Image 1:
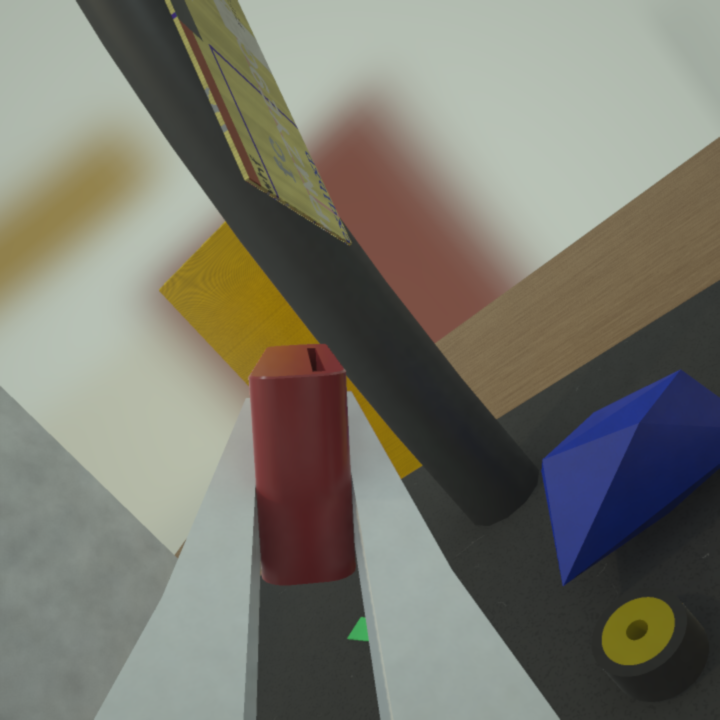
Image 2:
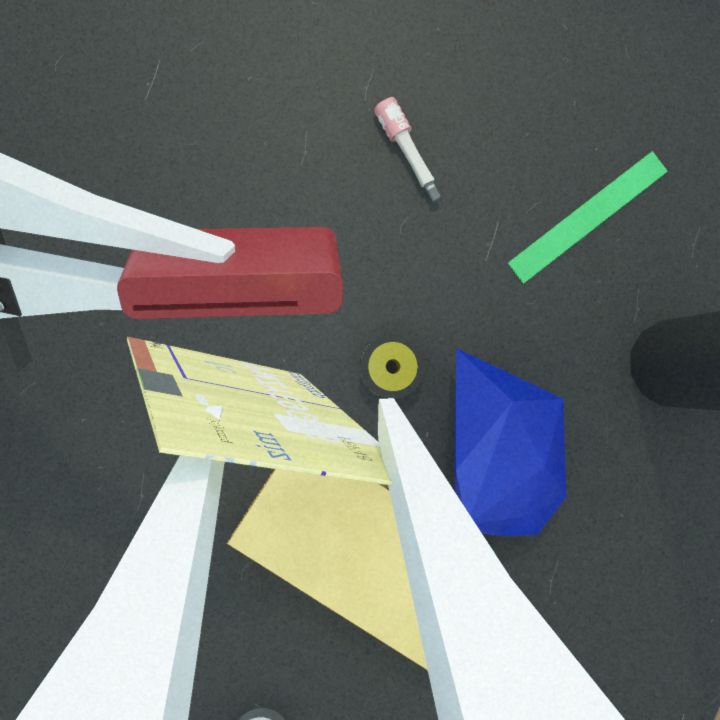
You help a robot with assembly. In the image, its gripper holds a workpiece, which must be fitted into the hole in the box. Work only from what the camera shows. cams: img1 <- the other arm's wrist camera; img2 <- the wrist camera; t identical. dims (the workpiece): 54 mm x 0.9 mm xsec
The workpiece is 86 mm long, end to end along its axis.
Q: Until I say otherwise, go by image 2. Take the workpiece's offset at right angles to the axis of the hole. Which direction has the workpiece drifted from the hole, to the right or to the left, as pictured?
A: It has drifted to the right.
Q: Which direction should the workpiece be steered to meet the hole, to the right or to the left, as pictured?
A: It should be steered to the left.
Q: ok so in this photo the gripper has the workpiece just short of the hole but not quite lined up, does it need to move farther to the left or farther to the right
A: farther to the left
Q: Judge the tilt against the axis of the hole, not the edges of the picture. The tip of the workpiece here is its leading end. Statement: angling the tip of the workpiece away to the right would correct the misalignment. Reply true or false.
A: true
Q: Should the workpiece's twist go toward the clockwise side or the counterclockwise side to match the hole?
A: counterclockwise
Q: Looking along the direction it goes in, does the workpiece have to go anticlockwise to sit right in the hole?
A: Yes
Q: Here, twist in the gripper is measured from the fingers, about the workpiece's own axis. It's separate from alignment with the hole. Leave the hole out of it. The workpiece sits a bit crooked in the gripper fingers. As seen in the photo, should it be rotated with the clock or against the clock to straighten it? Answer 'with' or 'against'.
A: against
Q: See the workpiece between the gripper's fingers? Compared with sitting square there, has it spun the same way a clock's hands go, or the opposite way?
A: It has spun the same way as a clock's hands, by 19°.
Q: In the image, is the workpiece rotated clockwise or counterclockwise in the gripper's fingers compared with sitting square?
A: clockwise
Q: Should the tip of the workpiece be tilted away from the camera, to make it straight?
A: No
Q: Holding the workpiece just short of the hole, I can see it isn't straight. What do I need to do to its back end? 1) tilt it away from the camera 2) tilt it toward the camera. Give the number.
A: 1
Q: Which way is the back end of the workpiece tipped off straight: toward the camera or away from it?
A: The back end is tipped toward the camera.
